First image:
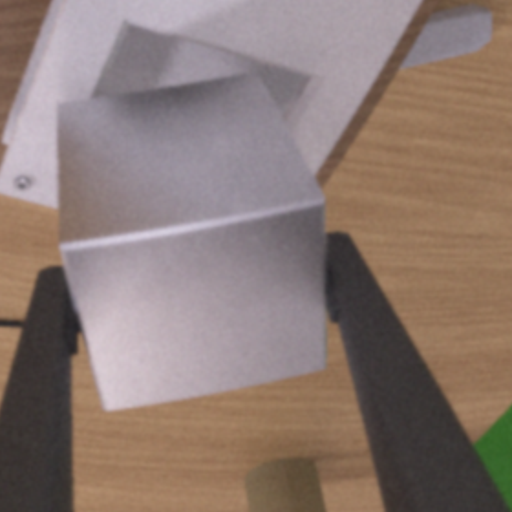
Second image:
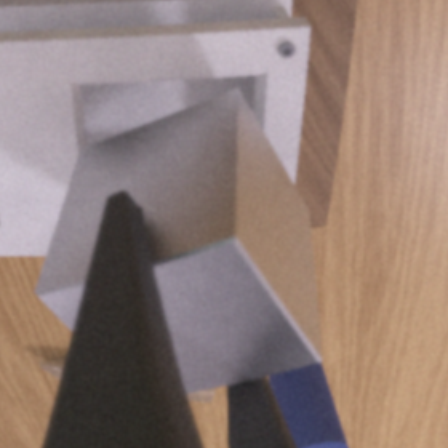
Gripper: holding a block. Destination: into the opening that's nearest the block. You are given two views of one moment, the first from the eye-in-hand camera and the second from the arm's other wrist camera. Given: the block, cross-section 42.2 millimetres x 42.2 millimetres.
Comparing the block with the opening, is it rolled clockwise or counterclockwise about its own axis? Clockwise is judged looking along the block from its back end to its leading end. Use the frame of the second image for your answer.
Counterclockwise
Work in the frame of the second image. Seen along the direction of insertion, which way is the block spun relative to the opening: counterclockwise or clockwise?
It's spun counterclockwise.
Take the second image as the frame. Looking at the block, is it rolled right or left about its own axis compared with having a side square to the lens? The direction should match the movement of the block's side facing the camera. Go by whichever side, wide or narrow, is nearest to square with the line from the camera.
Left
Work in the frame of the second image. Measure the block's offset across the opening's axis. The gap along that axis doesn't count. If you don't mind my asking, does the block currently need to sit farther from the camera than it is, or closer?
closer
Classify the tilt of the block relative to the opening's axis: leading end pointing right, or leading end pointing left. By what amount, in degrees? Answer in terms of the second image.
Right, 10°
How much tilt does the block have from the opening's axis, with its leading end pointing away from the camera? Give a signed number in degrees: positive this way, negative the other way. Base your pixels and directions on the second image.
1
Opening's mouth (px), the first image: [186, 131]
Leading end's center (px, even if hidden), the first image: [168, 169]
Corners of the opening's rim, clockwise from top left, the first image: [130, 28], [313, 82], [233, 214], [66, 174]
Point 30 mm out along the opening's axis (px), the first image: [200, 227]
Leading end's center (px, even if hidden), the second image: [197, 180]
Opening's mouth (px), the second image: [171, 155]
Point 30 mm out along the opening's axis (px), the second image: [181, 238]
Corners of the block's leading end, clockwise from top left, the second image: [85, 147], [237, 89], [305, 208], [165, 253]
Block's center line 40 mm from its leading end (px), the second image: [185, 304]
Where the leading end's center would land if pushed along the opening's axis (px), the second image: [194, 161]
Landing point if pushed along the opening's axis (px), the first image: [166, 147]
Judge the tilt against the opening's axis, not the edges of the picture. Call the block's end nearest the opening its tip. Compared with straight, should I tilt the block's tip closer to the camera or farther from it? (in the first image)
Closer to the camera.
